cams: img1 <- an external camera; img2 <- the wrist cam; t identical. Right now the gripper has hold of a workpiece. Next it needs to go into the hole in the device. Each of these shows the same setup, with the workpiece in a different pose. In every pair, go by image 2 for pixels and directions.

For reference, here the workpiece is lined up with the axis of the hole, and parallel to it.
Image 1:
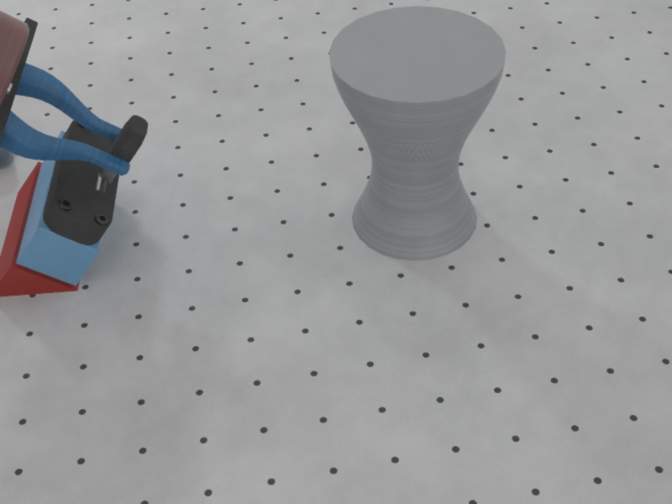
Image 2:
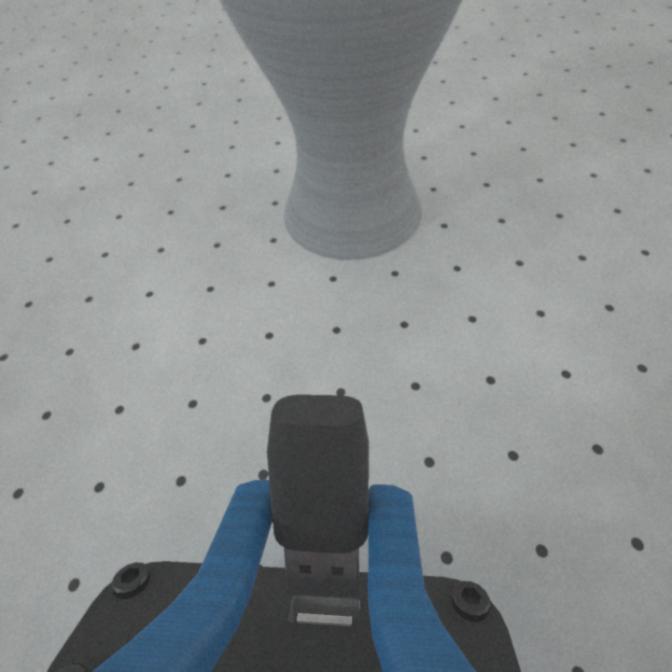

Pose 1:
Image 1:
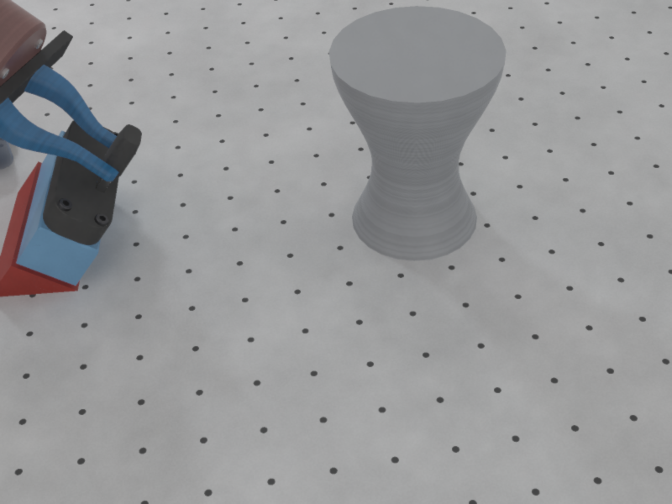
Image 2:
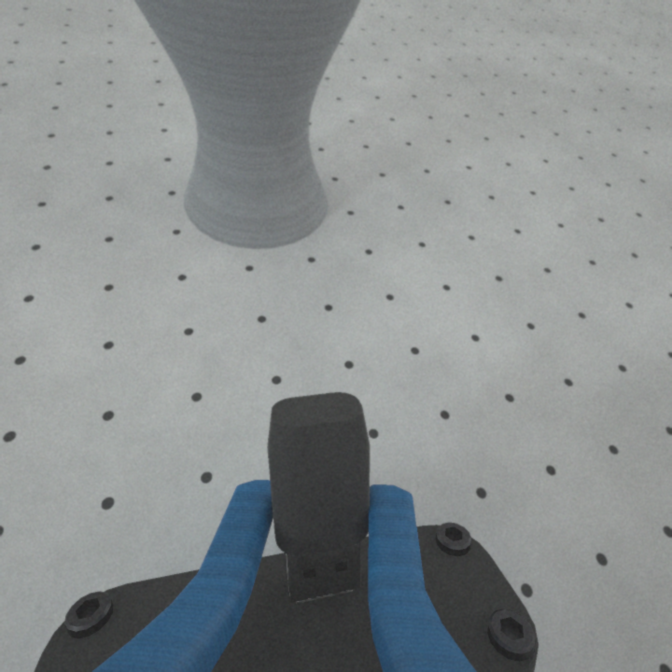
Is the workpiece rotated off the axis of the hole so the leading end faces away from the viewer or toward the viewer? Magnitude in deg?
0°

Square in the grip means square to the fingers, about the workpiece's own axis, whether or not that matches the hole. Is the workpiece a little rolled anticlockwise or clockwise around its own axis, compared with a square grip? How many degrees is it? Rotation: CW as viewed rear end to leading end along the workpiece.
17° anticlockwise

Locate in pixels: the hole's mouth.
(323, 584)

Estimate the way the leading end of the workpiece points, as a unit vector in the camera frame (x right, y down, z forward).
[0.02, 0.95, 0.32]

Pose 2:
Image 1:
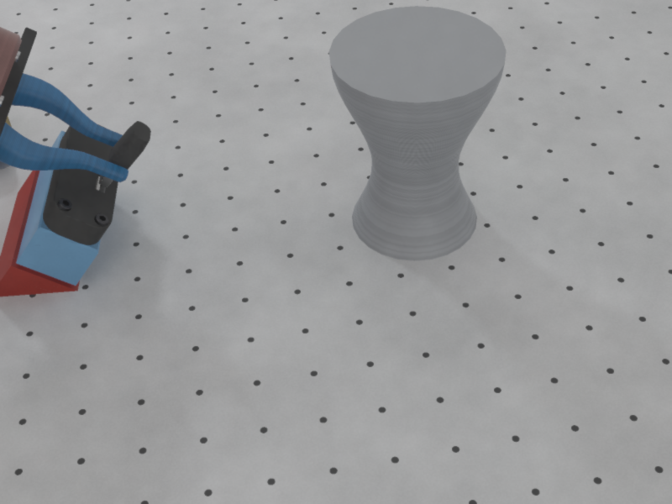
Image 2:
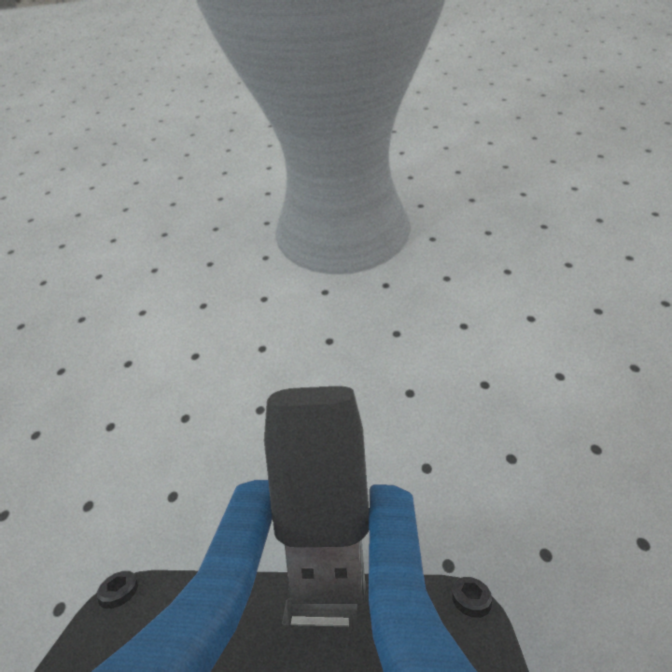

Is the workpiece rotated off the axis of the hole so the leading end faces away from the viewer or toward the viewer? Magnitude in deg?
6° toward

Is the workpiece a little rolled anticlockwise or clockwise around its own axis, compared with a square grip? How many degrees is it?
0°

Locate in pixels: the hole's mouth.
(320, 612)

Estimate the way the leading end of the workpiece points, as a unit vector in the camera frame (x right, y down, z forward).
[0.08, 0.99, 0.15]

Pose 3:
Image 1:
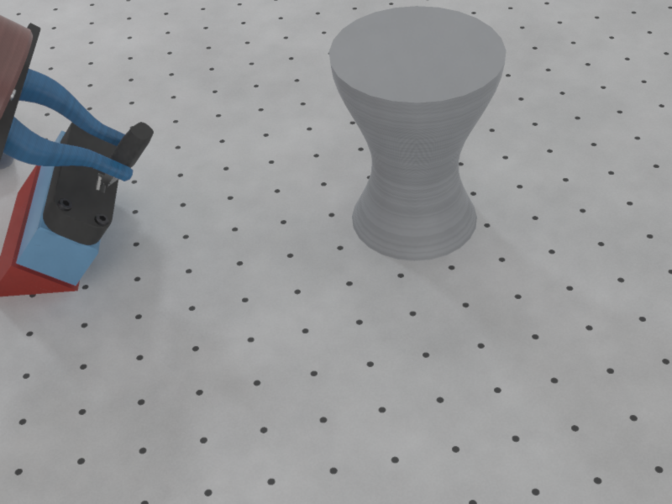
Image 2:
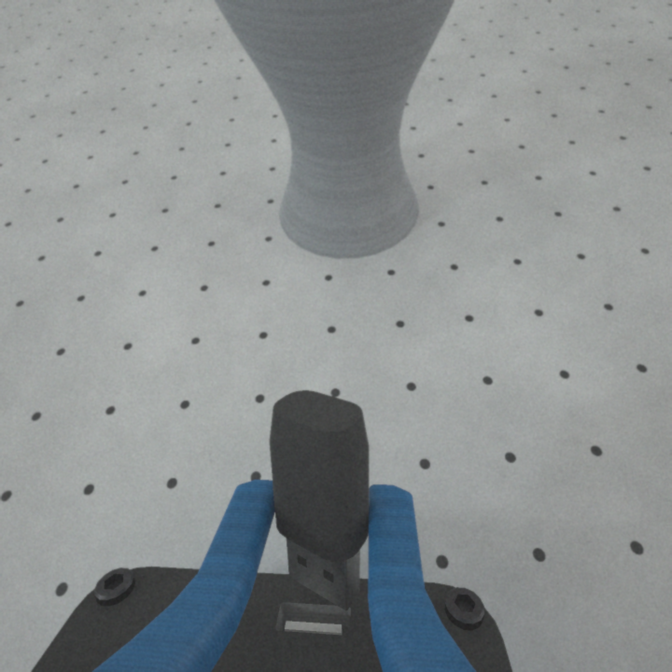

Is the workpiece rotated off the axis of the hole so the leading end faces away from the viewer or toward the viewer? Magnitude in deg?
0°

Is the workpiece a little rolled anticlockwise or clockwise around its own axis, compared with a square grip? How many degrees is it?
28° clockwise

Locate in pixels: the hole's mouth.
(313, 618)

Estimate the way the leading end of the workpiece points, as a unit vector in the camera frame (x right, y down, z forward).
[0.02, 0.95, 0.32]

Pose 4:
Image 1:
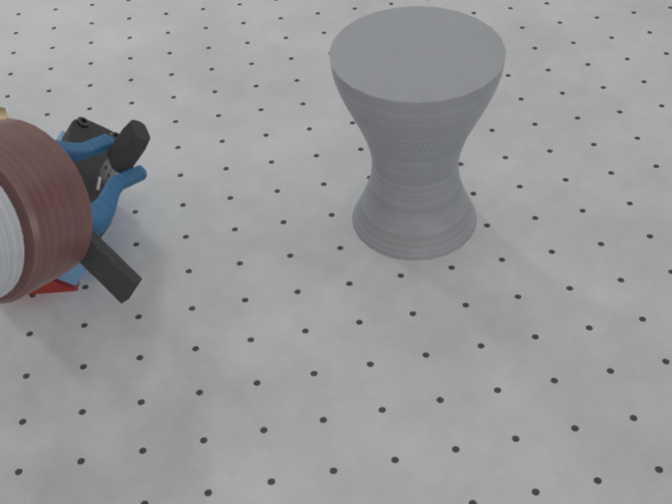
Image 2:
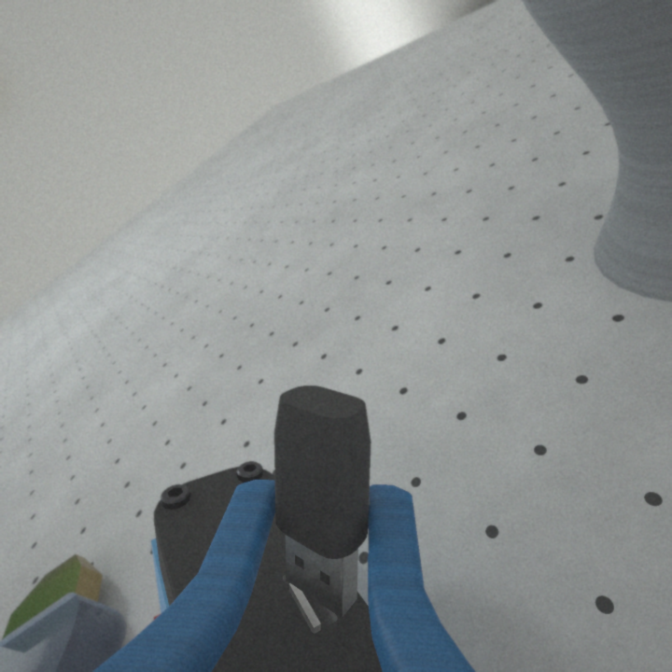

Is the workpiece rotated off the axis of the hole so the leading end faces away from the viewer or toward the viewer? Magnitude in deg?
4° toward

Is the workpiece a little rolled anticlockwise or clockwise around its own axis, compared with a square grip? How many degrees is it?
32° clockwise

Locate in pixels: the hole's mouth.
(308, 596)

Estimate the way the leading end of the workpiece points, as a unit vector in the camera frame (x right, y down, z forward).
[-0.02, 0.97, 0.22]
